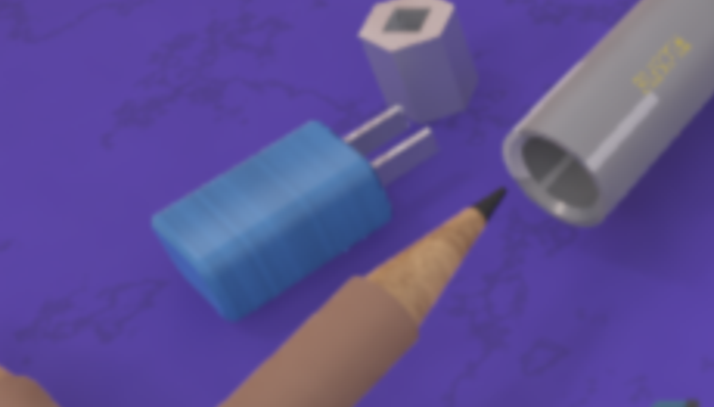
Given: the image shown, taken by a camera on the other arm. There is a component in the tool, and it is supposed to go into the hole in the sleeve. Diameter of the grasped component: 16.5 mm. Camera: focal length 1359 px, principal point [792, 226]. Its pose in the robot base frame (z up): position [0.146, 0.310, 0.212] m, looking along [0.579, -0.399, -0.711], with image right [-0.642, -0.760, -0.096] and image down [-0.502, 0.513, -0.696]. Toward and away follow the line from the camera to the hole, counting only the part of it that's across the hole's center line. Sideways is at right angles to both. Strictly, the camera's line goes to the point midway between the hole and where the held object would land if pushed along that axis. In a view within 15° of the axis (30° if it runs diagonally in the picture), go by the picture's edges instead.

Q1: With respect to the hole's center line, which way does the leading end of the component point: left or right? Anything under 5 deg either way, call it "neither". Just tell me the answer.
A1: neither
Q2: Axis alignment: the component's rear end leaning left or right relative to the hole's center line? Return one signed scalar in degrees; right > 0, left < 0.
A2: -1
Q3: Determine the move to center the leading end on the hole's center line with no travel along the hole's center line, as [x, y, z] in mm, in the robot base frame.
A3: [-2.1, -0.8, -6.6]
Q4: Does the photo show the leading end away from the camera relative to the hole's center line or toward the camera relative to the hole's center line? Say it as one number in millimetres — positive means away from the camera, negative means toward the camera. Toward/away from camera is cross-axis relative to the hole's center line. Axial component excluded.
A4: -3.5
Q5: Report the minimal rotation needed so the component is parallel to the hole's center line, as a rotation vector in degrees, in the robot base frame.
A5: [0, 0, 1]
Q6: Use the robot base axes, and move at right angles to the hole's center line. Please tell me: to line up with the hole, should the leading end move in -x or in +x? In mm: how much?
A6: 2.1 mm -x
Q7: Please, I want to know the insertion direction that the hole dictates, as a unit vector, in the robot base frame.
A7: [0.35, -0.94, 0.00]
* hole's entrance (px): [554, 179]
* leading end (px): [504, 189]
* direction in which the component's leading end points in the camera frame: [0.51, -0.65, 0.57]
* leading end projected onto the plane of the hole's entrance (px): [539, 152]
